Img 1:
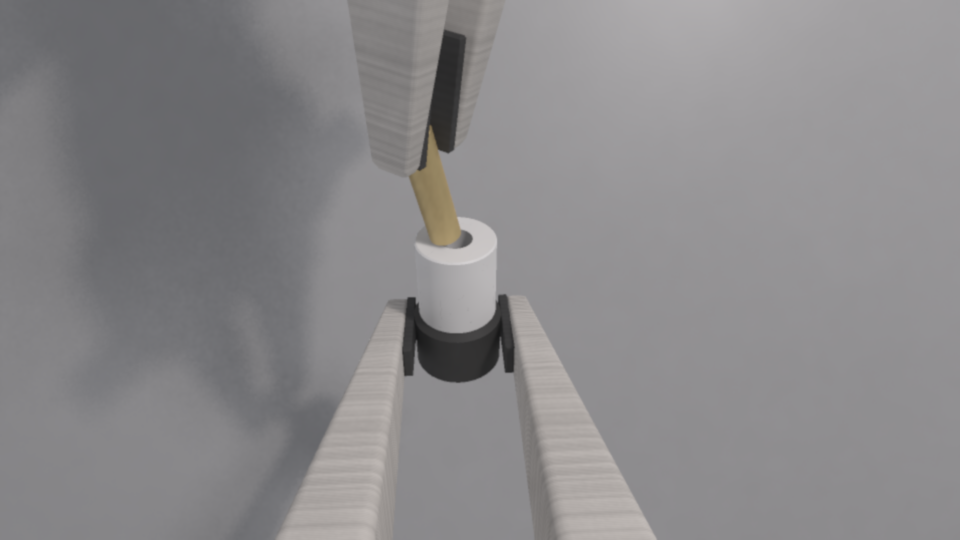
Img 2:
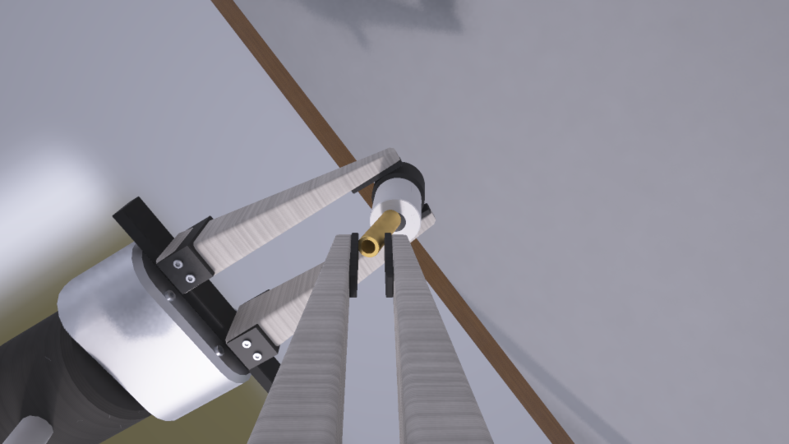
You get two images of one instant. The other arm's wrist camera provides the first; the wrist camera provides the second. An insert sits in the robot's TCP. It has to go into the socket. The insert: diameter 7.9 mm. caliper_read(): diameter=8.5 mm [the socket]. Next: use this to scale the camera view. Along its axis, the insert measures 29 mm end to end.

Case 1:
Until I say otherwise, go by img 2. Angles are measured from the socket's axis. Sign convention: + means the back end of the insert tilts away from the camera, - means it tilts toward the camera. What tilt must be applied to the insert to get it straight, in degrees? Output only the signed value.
+5

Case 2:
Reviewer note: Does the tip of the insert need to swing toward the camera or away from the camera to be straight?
The tip needs to swing 5° toward the camera.
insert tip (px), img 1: (445, 234)
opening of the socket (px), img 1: (455, 238)
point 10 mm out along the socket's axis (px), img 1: (454, 203)
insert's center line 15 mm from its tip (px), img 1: (430, 185)
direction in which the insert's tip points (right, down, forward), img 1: [0.19, 0.69, 0.70]
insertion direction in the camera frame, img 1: [0.00, 0.79, 0.61]
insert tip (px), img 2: (391, 219)
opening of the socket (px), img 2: (395, 222)
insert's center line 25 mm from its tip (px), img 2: (372, 242)
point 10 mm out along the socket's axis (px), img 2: (393, 233)
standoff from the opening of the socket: 1.6 mm
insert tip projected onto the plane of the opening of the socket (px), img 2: (391, 217)
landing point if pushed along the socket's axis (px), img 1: (445, 239)

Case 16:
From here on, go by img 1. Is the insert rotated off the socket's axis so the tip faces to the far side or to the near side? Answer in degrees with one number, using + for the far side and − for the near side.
7
